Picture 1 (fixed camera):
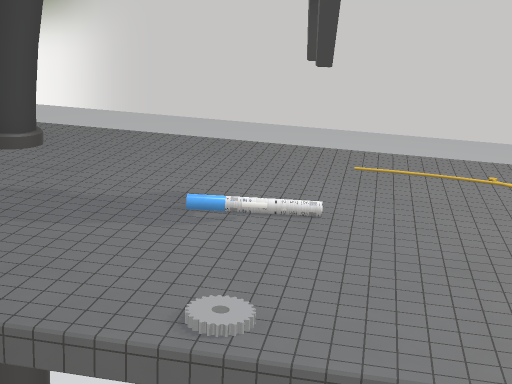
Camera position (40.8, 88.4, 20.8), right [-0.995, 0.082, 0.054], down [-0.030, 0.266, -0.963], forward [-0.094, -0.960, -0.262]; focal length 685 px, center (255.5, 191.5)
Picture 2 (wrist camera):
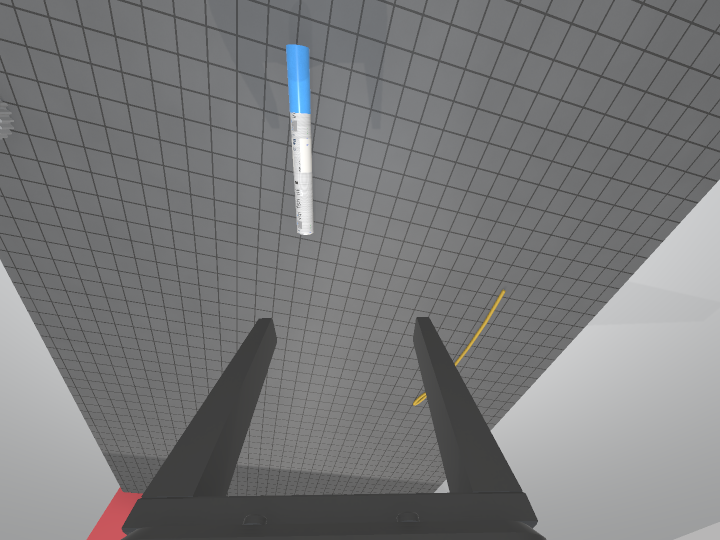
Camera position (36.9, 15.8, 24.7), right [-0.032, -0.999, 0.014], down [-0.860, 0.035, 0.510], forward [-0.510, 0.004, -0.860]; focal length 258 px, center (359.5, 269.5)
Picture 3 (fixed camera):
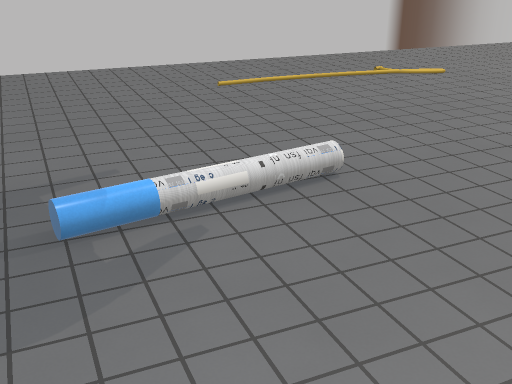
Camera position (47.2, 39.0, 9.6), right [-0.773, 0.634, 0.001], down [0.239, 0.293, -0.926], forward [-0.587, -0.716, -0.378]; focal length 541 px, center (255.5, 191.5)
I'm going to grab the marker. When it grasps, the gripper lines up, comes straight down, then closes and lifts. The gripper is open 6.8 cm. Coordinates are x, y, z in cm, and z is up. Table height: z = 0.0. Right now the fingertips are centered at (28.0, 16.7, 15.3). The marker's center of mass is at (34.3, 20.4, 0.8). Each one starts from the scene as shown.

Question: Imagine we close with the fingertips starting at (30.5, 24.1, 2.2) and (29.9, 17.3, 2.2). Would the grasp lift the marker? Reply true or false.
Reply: false

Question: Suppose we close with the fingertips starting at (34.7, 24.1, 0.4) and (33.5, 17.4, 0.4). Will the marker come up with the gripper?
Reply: Yes

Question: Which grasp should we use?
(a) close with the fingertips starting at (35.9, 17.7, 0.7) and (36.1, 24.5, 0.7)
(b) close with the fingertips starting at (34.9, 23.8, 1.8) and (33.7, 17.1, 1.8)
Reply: (a)
